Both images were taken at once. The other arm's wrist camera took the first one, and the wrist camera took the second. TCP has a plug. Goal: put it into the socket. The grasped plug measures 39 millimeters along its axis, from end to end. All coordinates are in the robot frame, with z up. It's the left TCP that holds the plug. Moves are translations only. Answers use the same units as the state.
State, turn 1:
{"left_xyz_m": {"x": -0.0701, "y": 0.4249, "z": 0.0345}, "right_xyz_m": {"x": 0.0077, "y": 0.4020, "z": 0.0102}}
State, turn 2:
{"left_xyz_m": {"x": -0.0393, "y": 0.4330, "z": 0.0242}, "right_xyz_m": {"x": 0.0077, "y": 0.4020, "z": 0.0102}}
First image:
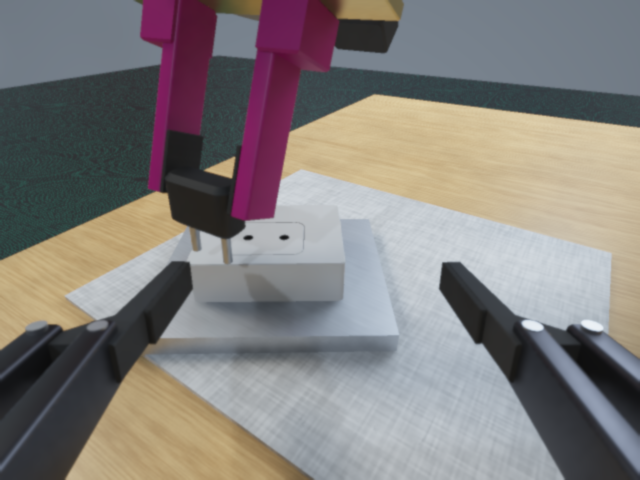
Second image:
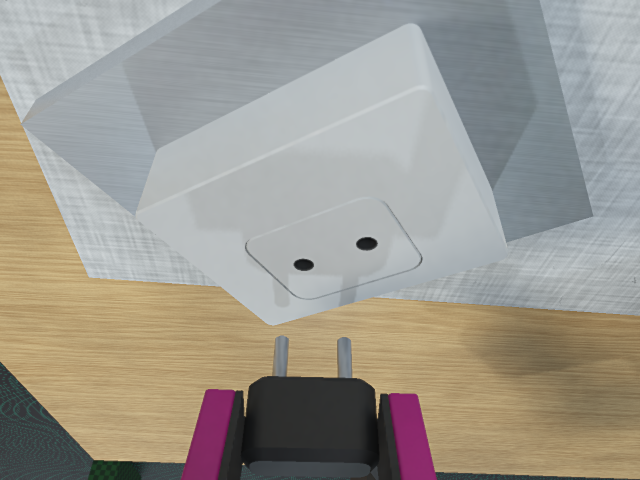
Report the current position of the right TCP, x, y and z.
{"x": 0.0077, "y": 0.4020, "z": 0.0102}
